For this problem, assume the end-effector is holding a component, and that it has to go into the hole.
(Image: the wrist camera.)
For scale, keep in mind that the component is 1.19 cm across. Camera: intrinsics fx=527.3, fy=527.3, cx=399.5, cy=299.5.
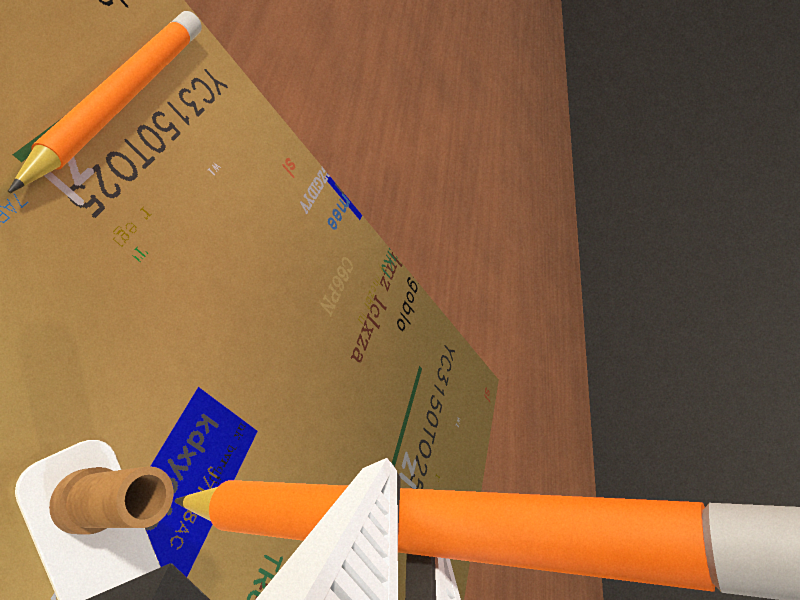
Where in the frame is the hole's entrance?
(146, 496)
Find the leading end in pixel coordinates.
(176, 500)
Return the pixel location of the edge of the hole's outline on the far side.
(166, 495)
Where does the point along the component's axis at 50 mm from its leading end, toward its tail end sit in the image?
(312, 512)
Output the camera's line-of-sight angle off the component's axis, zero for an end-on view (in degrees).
35°
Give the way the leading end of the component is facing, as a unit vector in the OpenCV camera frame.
[-0.84, 0.15, 0.53]
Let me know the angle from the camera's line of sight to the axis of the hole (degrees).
27°
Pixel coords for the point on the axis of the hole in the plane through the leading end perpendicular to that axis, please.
(188, 494)
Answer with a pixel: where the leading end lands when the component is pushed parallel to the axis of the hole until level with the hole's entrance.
(134, 502)
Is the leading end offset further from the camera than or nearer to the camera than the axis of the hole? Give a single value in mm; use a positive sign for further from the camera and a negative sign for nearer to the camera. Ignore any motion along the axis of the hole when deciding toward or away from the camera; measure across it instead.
-3.4
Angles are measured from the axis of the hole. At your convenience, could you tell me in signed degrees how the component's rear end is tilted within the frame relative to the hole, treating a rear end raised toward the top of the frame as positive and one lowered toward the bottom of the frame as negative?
-5°
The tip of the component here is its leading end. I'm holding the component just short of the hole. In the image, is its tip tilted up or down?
Up
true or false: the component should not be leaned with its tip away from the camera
false
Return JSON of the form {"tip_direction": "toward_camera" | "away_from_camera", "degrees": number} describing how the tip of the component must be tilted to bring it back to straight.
{"tip_direction": "away_from_camera", "degrees": 5}
